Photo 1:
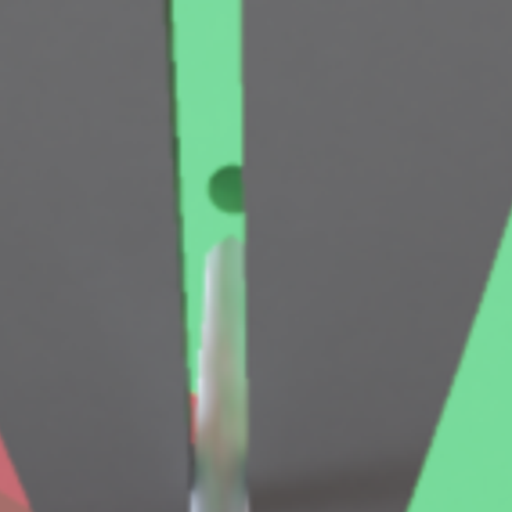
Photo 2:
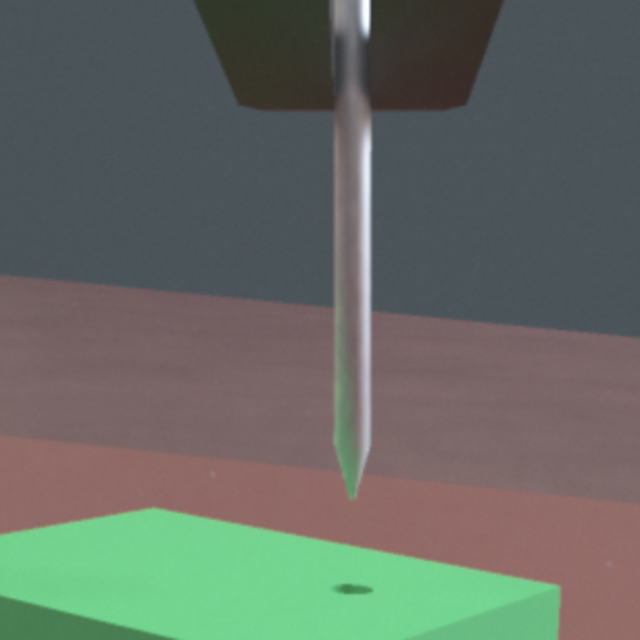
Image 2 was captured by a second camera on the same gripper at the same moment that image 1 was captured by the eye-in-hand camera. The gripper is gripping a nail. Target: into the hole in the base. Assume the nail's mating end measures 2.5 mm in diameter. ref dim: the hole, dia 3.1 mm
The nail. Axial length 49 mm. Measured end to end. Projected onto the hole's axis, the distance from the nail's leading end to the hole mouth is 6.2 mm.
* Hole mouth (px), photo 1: [233, 189]
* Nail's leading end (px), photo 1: [231, 236]
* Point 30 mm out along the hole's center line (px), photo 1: [188, 421]
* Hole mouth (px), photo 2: [351, 589]
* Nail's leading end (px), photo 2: [352, 498]
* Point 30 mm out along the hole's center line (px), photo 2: [375, 159]
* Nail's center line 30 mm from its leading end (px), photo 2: [352, 71]
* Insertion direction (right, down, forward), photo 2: [-0.06, 1.00, -0.06]
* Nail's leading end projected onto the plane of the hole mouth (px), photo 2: [347, 587]
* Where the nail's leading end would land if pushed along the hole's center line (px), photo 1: [239, 196]

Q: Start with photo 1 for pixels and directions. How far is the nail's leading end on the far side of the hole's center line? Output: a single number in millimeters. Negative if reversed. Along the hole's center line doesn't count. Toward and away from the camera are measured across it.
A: 0

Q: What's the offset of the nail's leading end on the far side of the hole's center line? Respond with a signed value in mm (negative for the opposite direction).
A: 0

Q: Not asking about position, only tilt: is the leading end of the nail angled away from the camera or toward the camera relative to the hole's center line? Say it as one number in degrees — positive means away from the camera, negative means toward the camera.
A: +1

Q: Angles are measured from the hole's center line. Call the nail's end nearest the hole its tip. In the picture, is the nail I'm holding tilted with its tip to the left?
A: Yes

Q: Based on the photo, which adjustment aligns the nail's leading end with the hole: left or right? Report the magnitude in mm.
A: 0 mm
